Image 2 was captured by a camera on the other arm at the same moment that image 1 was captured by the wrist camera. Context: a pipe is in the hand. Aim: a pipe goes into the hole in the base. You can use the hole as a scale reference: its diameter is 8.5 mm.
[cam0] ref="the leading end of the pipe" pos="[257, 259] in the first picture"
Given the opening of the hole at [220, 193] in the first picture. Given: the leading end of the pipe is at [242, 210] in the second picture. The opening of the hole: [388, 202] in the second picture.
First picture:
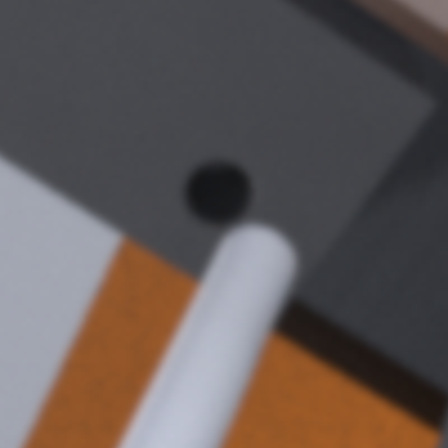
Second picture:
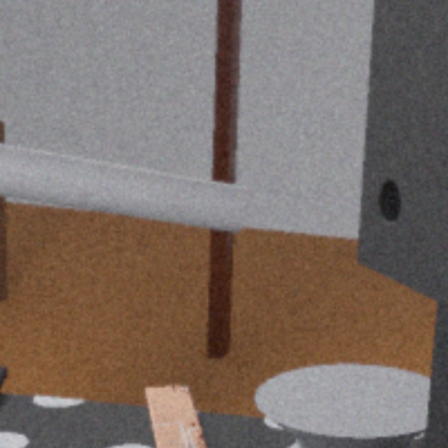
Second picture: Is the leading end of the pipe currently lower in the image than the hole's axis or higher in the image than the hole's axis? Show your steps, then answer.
Leading end at [242, 210], hole at [388, 202]
Gap along the axis ≈ 32.6 mm
Pushed straight in, it lands at [401, 207]
Its miss has a component of 5.2 px toward the bottom of the picture
Scale that way ≈ 4.92 px/mm
Offset = 5.2 / 4.92 = 1.1 mm
Answer: lower
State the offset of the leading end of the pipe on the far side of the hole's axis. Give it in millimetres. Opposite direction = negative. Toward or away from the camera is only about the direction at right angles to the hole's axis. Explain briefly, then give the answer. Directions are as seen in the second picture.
The second picture: leading end at [242, 210], hole at [388, 202]
The first picture: leading end at [257, 259], hole at [220, 193]
Let g be the gap along the axis, d the offset away from the second picture's camera, and s the offset downward in the second picture
s ≈ 1.1 mm
In the second picture it looks 25.7 mm out along the axis: 0.86 g + 0.5 d = 25.7
In the first picture it looks 7.5 mm out along the axis: 0.34 g + 0.83 d + 0.45 s = 7.5
Solving: g = 32.8 mm, d = -5.0 mm
Answer: -5.0
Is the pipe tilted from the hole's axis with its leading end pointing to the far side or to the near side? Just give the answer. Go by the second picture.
near side
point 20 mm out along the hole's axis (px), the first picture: [226, 252]
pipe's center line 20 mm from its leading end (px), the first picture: [209, 366]
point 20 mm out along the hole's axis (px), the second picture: [297, 203]
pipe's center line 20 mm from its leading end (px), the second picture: [120, 189]
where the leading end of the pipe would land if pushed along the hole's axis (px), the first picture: [243, 162]
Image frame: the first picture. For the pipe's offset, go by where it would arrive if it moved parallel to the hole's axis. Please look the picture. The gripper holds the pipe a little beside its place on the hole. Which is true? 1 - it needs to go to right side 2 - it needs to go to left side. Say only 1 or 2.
2
